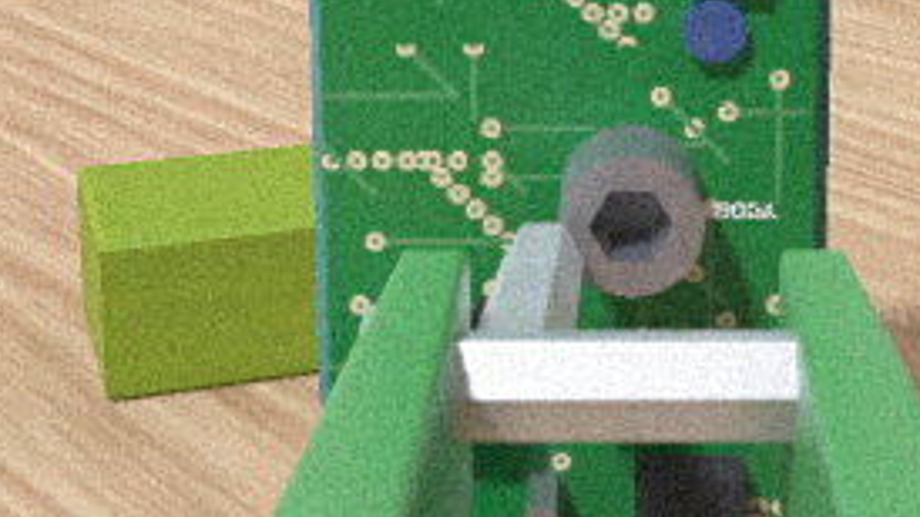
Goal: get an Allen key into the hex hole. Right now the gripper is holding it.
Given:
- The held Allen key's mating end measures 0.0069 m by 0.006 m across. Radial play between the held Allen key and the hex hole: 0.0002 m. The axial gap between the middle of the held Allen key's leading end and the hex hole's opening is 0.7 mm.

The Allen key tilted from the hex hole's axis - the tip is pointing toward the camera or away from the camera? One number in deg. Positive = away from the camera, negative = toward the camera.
12

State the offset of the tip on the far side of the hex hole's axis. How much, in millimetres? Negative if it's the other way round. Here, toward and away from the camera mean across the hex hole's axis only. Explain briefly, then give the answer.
Tip at (543, 258), hex hole at (631, 226)
Gap along the axis ≈ 0.7 mm
Pushed straight in, it lands at (543, 255)
Its miss has a component of 33.0 px away from the camera
Scale that way ≈ 11.12 px/mm
Offset = 33.0 / 11.12 = 3.0 mm
=> 3.0

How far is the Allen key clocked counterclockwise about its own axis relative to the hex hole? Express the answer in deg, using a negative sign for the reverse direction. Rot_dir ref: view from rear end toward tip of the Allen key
0
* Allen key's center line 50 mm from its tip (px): (511, 388)
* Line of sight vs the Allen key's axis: 9°
